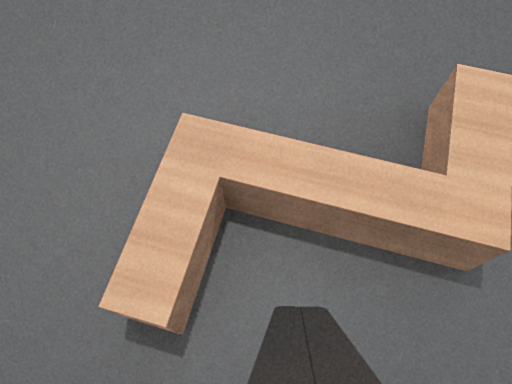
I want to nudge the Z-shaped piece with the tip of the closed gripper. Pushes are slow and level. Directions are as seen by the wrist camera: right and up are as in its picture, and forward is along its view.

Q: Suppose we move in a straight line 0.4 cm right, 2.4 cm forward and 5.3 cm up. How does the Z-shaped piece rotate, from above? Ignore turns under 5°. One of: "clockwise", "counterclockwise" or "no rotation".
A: clockwise

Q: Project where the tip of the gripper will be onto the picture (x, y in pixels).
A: [302, 120]

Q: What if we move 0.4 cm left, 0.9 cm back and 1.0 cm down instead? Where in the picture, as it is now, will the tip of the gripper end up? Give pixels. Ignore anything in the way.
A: [286, 373]
